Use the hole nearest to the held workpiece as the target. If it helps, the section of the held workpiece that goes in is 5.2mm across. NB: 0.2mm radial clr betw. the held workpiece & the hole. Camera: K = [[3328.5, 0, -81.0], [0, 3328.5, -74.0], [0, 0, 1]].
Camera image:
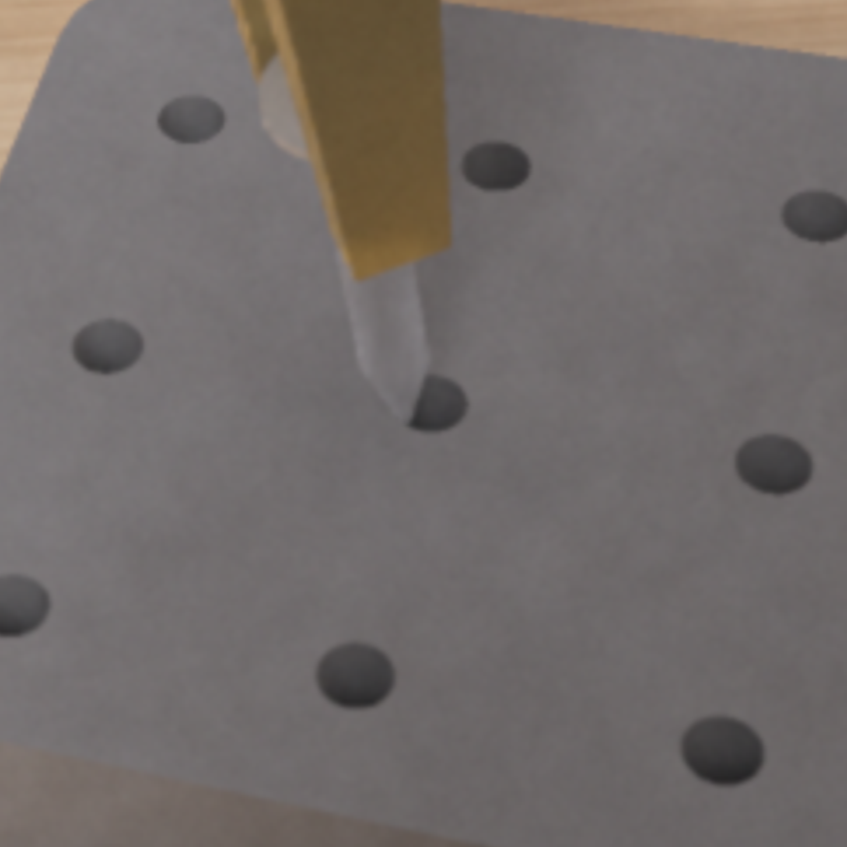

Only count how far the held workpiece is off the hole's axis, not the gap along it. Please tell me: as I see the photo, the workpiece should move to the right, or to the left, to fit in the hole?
To the right
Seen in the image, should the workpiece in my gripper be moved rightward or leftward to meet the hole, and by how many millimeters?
Rightward, 1.8 mm
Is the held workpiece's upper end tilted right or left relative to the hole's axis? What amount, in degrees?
5.7° left
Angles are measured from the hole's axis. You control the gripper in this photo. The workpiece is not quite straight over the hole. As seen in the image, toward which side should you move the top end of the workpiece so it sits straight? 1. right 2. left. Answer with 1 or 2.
1
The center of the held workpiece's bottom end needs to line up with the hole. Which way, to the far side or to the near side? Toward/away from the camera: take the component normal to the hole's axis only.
far side
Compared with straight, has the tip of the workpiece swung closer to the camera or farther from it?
farther
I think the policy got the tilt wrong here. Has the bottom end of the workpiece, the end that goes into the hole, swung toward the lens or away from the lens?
away
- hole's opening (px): (430, 403)
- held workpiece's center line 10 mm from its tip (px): (390, 339)
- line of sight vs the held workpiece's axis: 35.8°
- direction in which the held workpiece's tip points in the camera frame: [0.21, 0.69, 0.70]
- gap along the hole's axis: 0.2 mm
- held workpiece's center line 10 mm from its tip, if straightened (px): (404, 330)
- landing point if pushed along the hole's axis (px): (406, 420)
